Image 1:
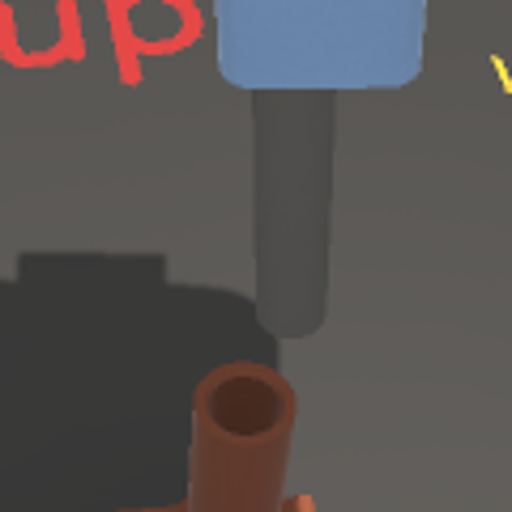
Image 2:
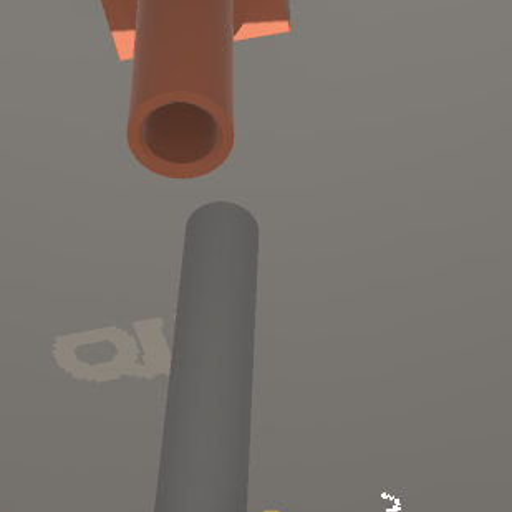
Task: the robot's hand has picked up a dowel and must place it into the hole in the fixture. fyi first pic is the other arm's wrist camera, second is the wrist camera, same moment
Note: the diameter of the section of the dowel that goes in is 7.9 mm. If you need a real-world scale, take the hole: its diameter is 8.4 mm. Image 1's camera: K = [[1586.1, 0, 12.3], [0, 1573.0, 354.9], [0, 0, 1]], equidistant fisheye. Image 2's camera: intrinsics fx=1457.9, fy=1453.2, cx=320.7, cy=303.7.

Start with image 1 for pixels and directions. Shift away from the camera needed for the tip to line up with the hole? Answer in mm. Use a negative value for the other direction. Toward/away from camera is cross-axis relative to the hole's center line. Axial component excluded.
-4.8
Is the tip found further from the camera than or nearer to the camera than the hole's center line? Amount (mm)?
4.8 mm further
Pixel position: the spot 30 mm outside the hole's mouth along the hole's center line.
[262, 230]
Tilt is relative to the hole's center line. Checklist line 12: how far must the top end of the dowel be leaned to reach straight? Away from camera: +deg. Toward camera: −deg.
3°
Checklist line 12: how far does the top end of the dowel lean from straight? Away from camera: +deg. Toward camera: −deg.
-3°
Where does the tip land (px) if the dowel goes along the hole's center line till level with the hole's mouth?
[282, 374]
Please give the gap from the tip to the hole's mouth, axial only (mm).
12.0
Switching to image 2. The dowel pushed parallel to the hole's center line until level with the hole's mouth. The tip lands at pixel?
[222, 165]
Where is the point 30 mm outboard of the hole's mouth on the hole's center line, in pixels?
[173, 317]
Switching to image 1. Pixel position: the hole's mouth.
[245, 403]
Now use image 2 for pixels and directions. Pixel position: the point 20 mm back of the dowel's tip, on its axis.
[213, 351]
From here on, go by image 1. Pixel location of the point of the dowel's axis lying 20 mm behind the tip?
[293, 193]
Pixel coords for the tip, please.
[290, 310]
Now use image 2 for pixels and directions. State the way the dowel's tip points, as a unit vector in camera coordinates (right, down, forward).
[-0.01, -0.62, 0.78]
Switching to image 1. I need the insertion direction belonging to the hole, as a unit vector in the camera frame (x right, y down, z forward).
[0.06, 0.60, 0.79]
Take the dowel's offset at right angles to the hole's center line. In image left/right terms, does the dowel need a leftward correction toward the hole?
Yes
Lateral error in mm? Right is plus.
3.9 mm
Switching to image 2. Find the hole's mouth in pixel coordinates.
[180, 136]
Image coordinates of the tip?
[222, 231]
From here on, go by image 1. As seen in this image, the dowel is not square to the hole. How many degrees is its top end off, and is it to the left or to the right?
4 degrees, to the left
